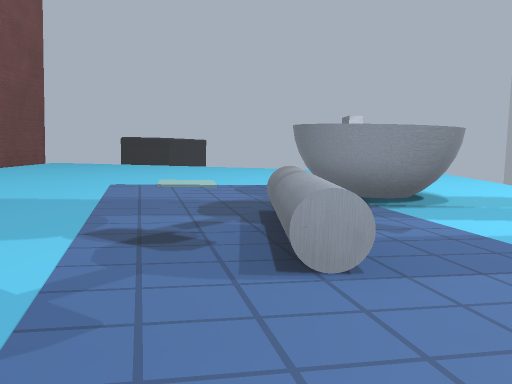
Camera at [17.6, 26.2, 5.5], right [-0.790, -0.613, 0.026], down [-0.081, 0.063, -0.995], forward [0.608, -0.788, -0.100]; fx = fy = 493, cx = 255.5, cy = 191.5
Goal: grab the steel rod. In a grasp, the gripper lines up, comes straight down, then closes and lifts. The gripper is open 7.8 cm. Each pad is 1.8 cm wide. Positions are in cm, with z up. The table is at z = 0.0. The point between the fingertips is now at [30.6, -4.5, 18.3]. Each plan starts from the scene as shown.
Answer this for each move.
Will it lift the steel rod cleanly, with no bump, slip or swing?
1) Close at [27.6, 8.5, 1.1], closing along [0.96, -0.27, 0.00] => No
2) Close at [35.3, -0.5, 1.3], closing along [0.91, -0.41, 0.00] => No
